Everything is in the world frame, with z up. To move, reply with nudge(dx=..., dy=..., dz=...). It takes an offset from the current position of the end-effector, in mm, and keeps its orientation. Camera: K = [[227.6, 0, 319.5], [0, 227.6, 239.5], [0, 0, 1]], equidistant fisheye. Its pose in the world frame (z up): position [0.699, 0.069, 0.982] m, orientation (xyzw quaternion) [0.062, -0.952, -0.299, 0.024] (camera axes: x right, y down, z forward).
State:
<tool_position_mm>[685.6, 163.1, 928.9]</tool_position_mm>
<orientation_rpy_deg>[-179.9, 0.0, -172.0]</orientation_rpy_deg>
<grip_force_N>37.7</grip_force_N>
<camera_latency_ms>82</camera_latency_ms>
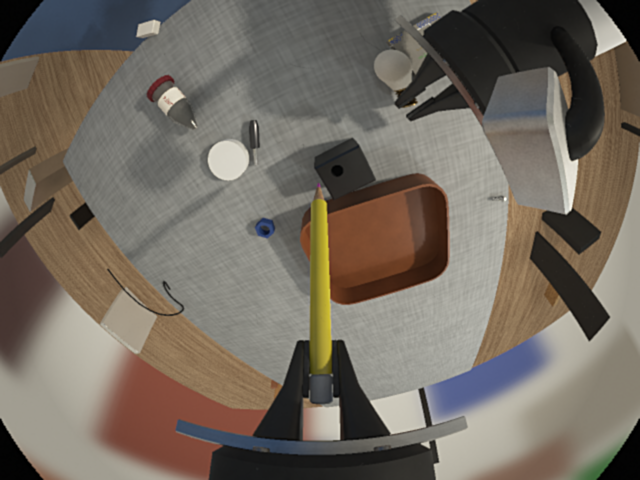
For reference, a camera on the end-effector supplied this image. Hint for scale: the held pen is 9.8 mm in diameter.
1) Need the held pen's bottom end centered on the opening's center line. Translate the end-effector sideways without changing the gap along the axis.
nudge(dx=-15.2, dy=-2.5, dz=0.0)
